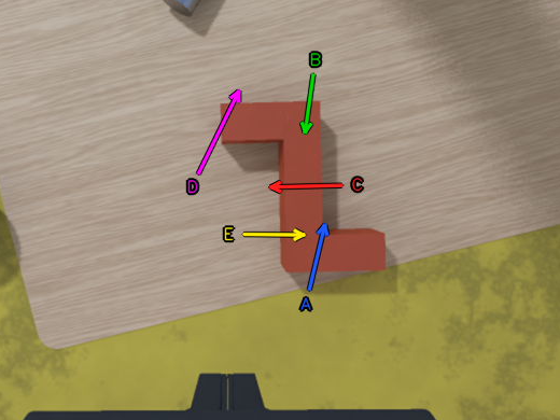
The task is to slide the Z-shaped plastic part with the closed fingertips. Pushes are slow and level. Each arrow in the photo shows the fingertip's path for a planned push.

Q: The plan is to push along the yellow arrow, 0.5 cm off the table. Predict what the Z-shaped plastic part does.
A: It slides, and turns counterclockwise by about 25° (seen from above).
